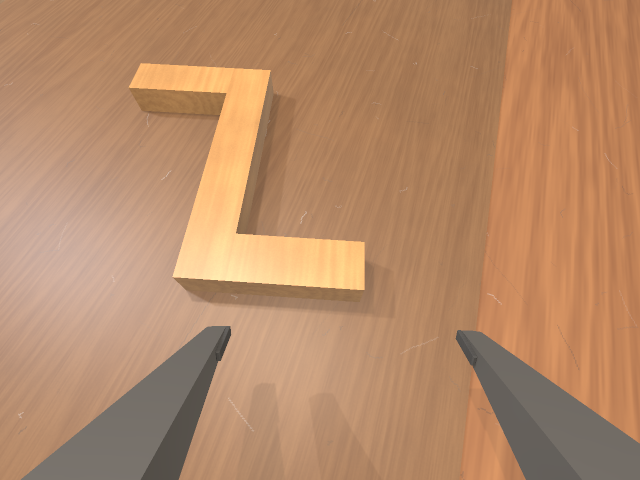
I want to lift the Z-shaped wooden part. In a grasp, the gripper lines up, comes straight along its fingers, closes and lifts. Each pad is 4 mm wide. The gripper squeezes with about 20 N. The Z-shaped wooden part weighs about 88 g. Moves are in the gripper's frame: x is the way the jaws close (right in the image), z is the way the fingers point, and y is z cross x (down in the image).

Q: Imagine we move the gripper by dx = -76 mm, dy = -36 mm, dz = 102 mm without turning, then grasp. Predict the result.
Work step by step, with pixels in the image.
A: Open fingertips: (146, 178) and (283, 180)
Their height above the table: 4 mm
Way in: clear.
The fingers overlap it by 26 mm from their tips.
Width at the pads: 26 mm
Once gripped, the pads press on it head-on.
Weight: about 88 g
Center of mass: (234, 165)
The pads can hold that.
Answer: It's held firmly, and lifts cleanly.

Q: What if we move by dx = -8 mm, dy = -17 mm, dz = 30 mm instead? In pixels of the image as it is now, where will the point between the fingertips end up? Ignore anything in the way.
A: (323, 259)

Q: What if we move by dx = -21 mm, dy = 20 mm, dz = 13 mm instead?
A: (292, 348)

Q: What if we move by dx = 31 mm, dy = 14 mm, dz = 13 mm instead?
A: (410, 341)

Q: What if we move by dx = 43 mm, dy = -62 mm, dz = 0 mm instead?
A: (490, 172)
